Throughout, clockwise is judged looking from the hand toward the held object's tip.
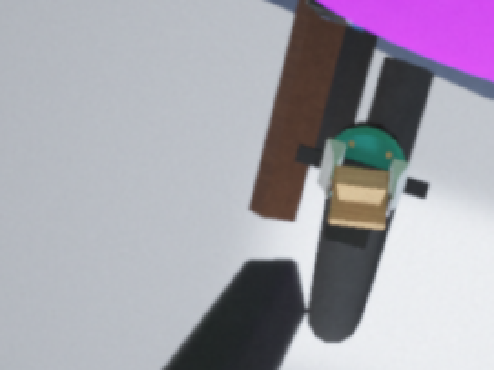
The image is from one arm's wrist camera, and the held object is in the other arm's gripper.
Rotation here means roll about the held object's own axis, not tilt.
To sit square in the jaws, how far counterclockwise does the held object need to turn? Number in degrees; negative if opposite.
9
